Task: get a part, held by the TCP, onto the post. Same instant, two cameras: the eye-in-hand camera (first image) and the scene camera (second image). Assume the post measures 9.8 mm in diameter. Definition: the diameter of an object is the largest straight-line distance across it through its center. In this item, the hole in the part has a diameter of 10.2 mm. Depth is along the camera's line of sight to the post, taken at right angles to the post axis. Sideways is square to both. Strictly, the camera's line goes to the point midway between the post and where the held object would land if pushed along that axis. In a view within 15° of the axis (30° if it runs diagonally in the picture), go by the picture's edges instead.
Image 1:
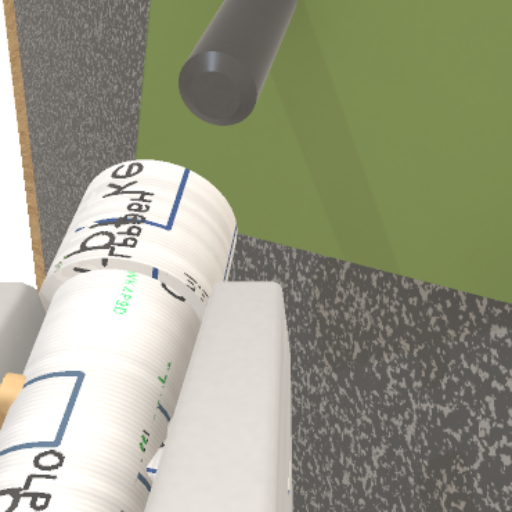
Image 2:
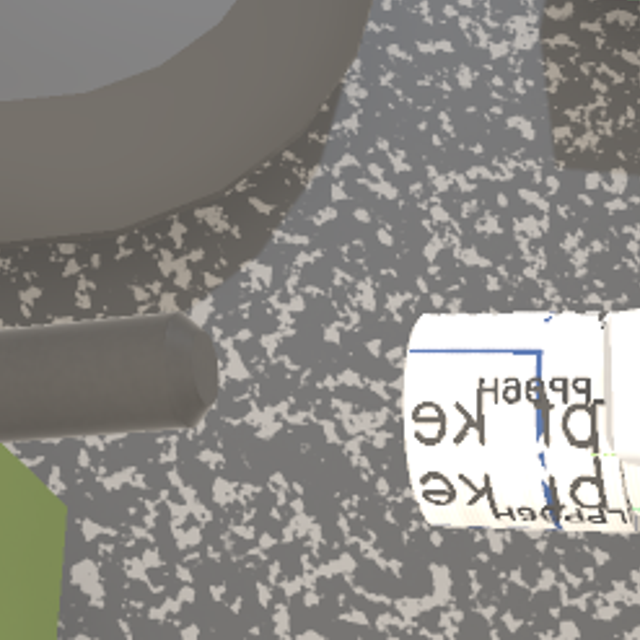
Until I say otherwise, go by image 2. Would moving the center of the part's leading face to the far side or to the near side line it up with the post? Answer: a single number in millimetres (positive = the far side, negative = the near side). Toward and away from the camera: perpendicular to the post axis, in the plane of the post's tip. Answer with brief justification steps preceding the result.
Image 2: leading end at [428, 418], post at [205, 367]
Image 1: leading end at [161, 222], post at [214, 95]
Let g be the gap along the axis, d the offset away from image 2's camera, and s the offset downward in image 2
s ≈ 5.5 mm
In image 2 it looks 16.8 mm out along the axis: 0.94 g + 0.34 d = 16.8
In image 1 it looks 14.7 mm out along the axis: 0.47 g - 0.58 d + 0.66 s = 14.7
Solving: g = 19.2 mm, d = -3.6 mm
Final answer: 3.6
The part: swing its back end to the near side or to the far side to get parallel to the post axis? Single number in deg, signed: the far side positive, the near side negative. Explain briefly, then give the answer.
If it were straight, the part would be seen about 75° from end-on
It's seen about 77° from end-on
Its back end leans 77 - 75 = 2° to the far side, so its leading end points to the near side
Final answer: -2
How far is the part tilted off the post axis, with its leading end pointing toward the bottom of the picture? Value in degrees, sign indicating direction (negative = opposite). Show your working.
Leading end at [428, 418]
10 mm back along its center line: [557, 420]
If it were straight, that would be at [555, 408]
The difference has a component of 11.9 px toward the bottom of the picture
At about 13.37 px/mm, that's 11.9 / 13.37 = 0.9 mm
Its back end leans asin(0.9 / 10) = 5° that way, so its leading end points toward the top of the picture
Final answer: -5
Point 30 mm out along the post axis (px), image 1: [144, 232]
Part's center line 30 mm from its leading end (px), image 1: [85, 449]
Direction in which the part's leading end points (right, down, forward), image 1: [0.00, -0.69, 0.73]
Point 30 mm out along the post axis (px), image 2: [566, 335]
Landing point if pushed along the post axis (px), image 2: [199, 436]
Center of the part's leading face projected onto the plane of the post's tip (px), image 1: [202, 139]
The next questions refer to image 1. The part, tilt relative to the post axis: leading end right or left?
Left
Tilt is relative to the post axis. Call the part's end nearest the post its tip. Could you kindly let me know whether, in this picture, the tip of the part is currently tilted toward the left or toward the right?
The tip is tilted toward the left.
